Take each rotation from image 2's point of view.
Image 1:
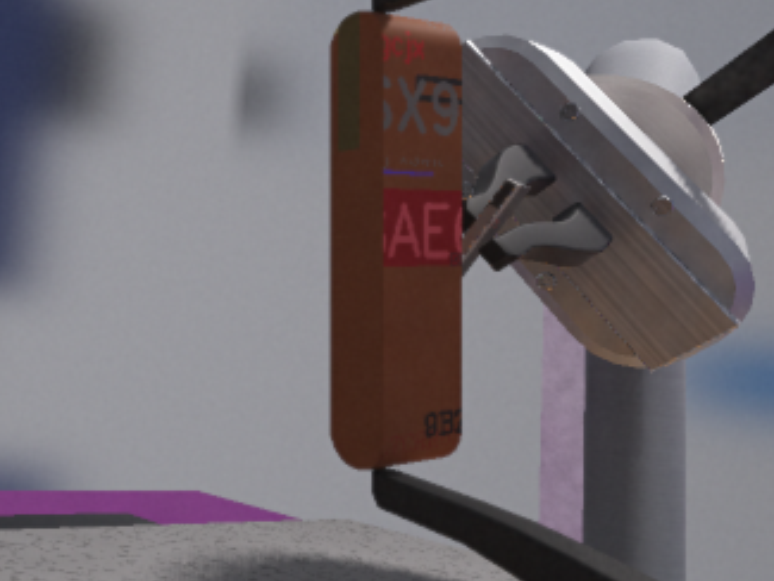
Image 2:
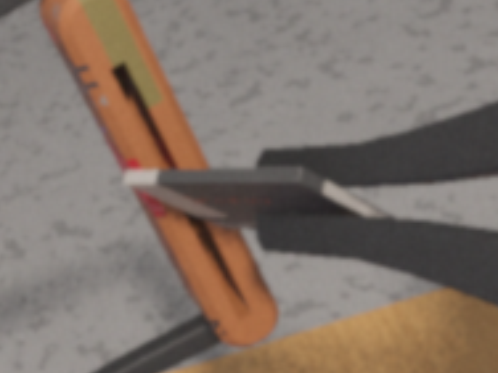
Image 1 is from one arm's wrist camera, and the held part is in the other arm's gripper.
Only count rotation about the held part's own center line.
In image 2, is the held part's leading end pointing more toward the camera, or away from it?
away
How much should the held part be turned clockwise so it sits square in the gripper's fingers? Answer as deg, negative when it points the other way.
-17.3
